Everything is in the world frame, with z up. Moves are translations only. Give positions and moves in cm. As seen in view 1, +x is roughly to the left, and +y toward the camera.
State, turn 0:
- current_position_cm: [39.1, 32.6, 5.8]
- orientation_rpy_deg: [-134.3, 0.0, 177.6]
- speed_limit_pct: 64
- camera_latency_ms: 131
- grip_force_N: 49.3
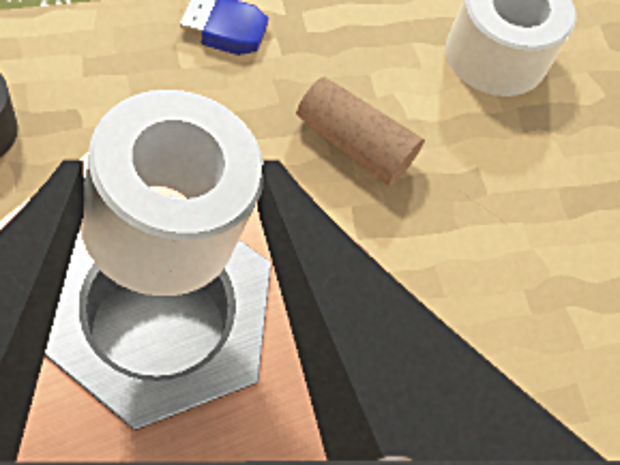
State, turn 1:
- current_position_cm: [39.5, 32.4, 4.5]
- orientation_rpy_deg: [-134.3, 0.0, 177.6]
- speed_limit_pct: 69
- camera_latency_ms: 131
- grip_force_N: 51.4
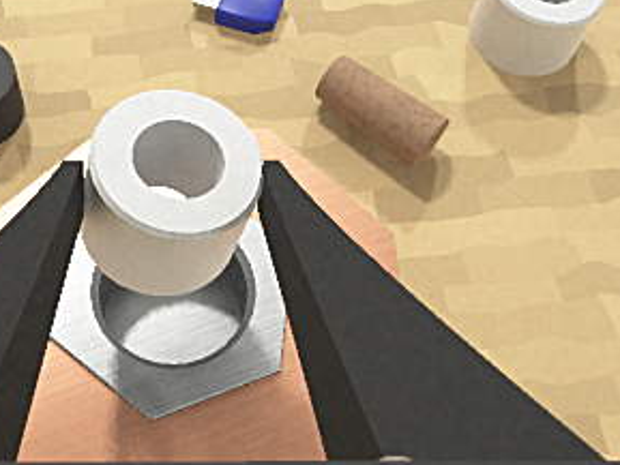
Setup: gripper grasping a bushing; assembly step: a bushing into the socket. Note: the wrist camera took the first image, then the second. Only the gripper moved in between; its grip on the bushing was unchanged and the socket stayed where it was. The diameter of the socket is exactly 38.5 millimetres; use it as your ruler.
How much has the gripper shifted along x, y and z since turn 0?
[0.4, -0.2, -1.3]
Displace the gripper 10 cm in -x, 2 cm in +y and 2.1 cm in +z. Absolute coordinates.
[29.5, 34.4, 6.6]
